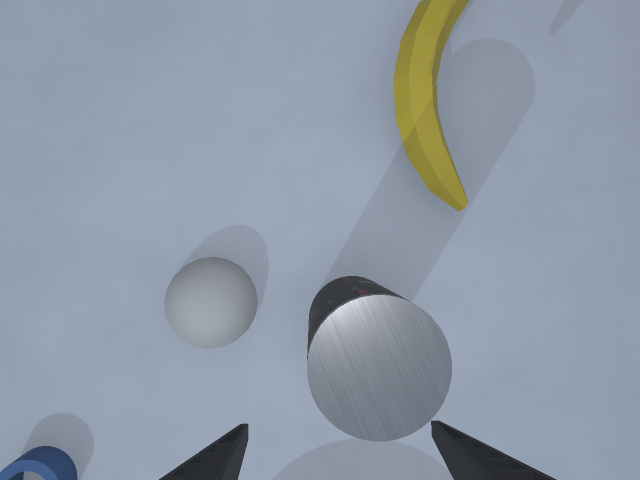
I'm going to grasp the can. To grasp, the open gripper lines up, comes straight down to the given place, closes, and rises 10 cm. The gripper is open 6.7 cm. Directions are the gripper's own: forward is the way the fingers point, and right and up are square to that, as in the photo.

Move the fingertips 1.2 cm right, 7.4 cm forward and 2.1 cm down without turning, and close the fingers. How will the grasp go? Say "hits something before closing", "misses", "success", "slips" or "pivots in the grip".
slips

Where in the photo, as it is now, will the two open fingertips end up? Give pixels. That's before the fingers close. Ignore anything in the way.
(292, 406) and (412, 404)
